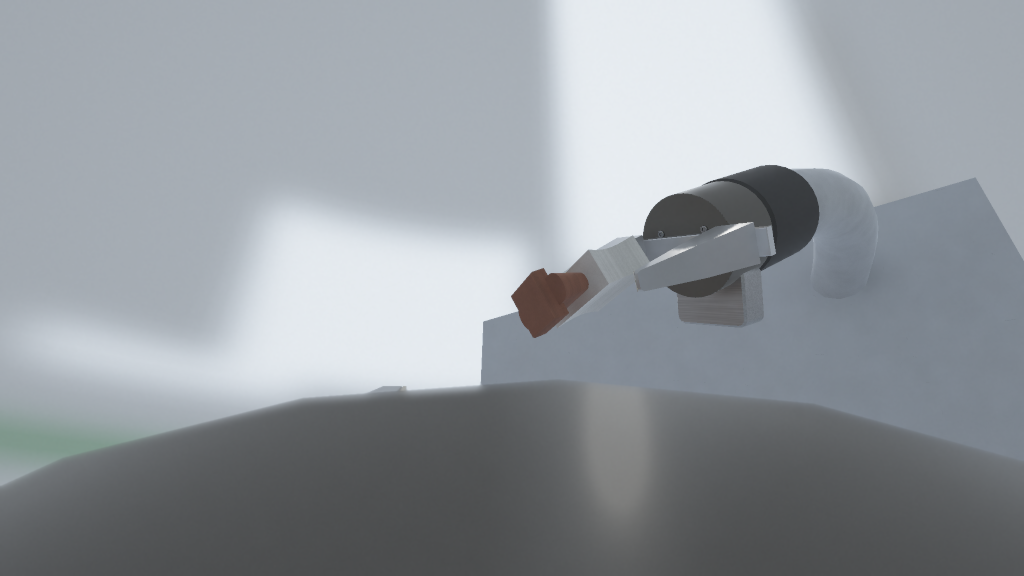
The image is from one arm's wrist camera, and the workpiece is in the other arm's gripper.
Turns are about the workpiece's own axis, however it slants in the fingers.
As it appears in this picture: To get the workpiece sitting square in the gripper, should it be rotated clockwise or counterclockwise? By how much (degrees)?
clockwise, 28.1°

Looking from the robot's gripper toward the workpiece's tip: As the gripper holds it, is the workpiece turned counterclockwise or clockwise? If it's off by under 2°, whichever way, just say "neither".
clockwise

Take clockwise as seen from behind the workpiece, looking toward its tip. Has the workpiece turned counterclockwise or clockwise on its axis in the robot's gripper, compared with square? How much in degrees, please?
clockwise, 28.1°
